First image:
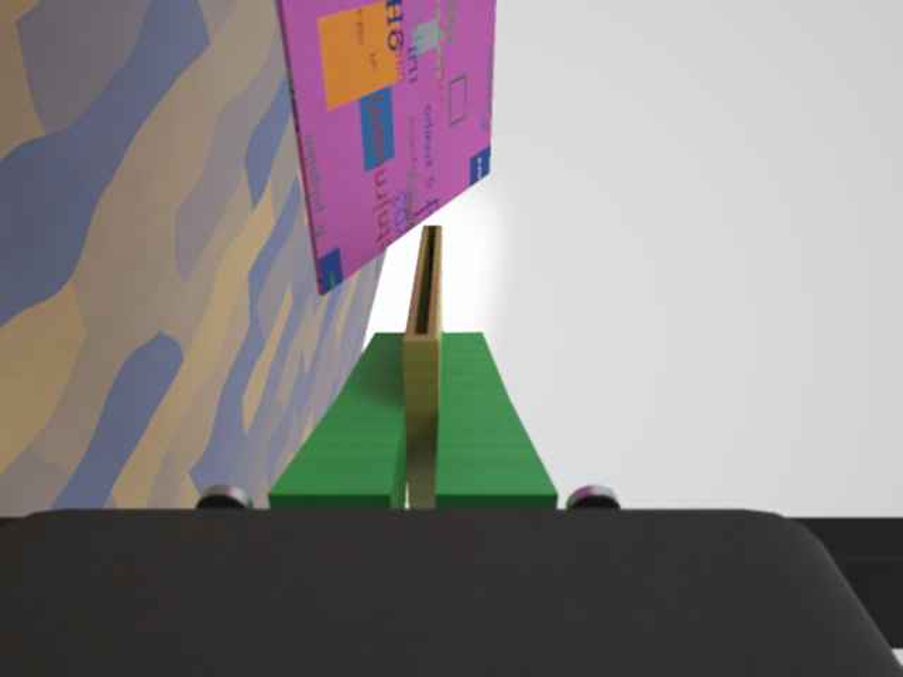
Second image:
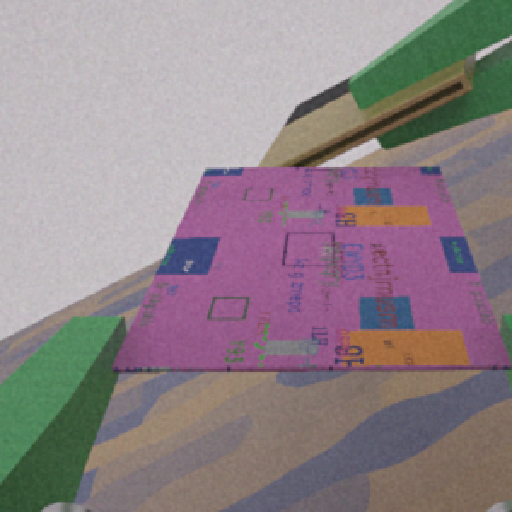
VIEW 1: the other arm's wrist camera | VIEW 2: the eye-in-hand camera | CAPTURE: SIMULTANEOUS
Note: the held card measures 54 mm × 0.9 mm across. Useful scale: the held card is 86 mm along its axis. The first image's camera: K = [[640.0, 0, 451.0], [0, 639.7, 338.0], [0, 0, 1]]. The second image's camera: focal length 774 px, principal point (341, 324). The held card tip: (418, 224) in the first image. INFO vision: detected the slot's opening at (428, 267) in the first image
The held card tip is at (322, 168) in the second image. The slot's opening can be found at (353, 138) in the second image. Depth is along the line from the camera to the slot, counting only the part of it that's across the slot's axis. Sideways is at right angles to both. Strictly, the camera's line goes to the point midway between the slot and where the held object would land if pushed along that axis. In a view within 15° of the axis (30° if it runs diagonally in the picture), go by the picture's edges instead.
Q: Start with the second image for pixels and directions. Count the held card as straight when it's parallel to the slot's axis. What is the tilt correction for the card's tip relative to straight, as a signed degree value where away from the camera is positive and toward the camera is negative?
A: -9°
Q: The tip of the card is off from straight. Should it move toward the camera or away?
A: toward
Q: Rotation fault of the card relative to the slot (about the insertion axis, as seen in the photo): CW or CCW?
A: CW
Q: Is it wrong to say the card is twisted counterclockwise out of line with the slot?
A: Yes
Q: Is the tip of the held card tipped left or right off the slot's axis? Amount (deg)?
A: 7 deg left
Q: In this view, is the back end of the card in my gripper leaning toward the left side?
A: No
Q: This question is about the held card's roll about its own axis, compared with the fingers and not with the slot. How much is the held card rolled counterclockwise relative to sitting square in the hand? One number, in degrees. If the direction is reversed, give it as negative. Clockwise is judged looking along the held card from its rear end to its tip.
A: 0
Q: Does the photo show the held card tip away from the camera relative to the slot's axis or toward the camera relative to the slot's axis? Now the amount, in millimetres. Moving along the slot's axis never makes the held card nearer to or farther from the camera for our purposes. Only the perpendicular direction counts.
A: 7.9 mm away
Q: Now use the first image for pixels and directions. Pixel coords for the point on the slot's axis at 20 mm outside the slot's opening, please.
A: (426, 143)
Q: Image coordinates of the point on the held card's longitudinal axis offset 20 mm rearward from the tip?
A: (414, 109)
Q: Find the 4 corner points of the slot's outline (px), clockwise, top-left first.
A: (428, 226), (436, 226), (427, 332), (414, 332)
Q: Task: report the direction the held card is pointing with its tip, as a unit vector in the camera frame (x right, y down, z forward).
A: [0.00, 0.81, 0.59]
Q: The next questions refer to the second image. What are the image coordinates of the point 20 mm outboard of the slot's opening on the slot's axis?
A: (338, 173)
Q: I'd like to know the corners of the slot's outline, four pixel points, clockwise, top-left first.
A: (258, 181), (457, 82), (461, 89), (262, 187)
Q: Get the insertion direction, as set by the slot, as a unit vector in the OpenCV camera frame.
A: [0.17, -0.57, 0.80]
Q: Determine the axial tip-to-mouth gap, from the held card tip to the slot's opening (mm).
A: 5.1
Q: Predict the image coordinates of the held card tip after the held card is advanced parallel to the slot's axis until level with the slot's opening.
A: (326, 160)
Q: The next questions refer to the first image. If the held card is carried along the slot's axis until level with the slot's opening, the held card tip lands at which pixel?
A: (419, 252)
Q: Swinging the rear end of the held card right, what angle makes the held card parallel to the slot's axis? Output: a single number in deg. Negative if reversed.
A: +1
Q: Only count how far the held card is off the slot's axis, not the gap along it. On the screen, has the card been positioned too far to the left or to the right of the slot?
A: It has been positioned too far to the left.
